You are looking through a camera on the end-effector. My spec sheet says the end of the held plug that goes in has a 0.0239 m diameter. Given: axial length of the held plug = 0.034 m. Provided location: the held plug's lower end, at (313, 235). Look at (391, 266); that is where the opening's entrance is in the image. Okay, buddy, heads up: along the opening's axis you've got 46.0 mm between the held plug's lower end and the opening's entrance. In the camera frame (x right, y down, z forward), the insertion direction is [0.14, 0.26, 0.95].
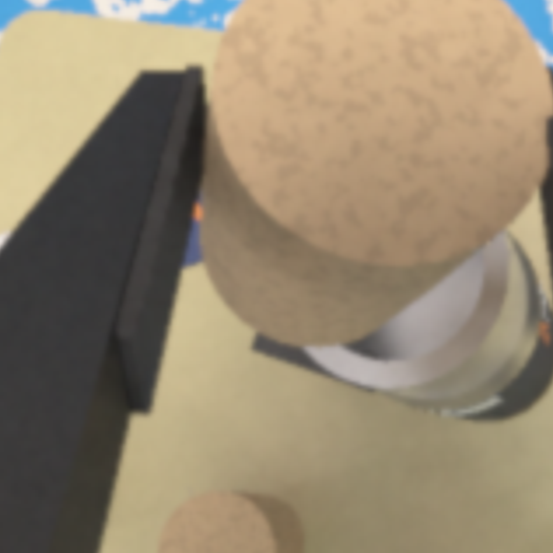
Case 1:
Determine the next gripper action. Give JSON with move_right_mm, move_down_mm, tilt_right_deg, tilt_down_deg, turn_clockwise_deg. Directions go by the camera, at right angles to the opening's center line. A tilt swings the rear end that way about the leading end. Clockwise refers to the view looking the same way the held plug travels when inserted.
{"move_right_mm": -0.4, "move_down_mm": -3.6, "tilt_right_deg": -22, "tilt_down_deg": 8, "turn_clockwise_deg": 0}
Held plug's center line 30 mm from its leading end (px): (379, 114)
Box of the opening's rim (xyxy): [301, 176, 483, 360]
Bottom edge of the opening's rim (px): (390, 361)
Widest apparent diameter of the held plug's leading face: 225 px
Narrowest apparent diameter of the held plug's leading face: 212 px
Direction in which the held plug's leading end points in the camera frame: [-0.25, 0.39, 0.89]
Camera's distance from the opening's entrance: 16.5 cm
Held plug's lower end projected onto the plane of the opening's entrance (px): (394, 293)
